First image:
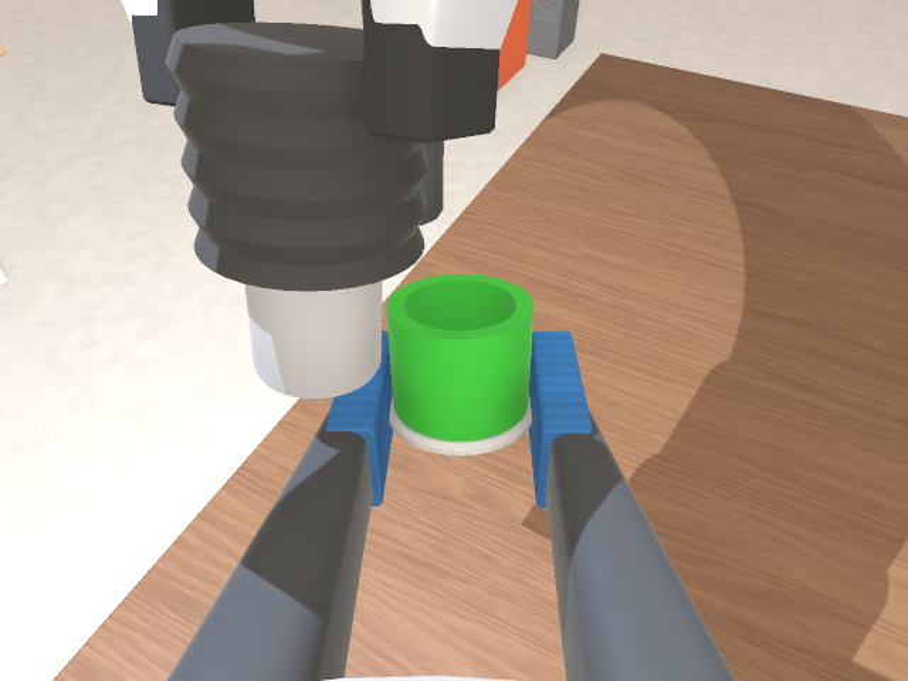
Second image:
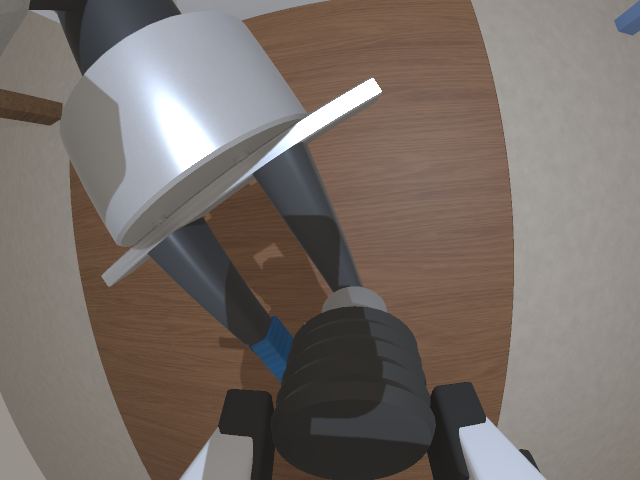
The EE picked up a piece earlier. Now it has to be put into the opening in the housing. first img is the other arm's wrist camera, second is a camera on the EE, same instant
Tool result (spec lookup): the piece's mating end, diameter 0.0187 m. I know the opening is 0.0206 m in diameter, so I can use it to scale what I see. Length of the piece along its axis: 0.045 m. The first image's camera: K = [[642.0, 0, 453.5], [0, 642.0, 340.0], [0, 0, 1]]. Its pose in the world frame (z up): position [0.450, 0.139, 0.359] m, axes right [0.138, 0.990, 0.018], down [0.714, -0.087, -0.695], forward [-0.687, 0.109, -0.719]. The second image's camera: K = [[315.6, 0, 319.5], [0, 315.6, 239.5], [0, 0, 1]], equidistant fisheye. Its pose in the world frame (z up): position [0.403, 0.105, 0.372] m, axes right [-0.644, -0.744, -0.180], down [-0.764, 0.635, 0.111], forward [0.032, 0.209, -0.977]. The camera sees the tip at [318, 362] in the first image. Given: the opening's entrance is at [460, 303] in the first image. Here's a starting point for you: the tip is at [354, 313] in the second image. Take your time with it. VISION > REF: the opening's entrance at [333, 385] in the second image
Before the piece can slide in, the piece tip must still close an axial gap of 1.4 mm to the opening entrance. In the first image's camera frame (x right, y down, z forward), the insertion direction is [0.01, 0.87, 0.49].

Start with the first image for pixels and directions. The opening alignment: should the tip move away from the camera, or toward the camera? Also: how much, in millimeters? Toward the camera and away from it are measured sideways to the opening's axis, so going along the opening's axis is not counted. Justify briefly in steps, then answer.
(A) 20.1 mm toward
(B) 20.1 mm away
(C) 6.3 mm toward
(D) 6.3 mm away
The first image: tip at [318, 362], opening at [460, 303]
The second image: tip at [354, 313], opening at [333, 385]
Let g be the gap along the axis, d the offset away from the first image's camera, and s the offset to the right in the first image
s ≈ -23.7 mm
In the first image it looks -8.8 mm out along the axis: 0.9 g + 0.44 d + 0.05 s = -8.8
In the second image it looks 6.9 mm across the axis (right is positive): 0.6 d - 0.8 s = 6.9
Solving: g = 1.4 mm, d = -20.1 mm
So: B
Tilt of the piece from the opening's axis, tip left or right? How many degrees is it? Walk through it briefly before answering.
Tip at [318, 362]
30 mm back along its center line: [309, 165]
If it were straight, that would be at [292, 162]
The difference has a component of 18.9 px right
At about 8.03 px/mm, that's 18.9 / 8.03 = 2.4 mm
Its tail end leans asin(2.4 / 30) = 5° that way, so its tip points left
So: left, 5°
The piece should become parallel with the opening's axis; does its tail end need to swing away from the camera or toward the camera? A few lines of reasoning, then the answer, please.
If it were straight, the piece would be seen about 59° from end-on
It's seen about 56° from end-on
Its tail end leans 59 - 56 = 3° toward the camera, so its tip points away from the camera
So: away
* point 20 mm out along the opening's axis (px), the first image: [459, 195]
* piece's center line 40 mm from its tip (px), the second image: [352, 428]
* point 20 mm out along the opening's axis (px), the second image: [335, 431]
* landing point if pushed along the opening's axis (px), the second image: [353, 310]
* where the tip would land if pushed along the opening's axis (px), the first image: [320, 370]
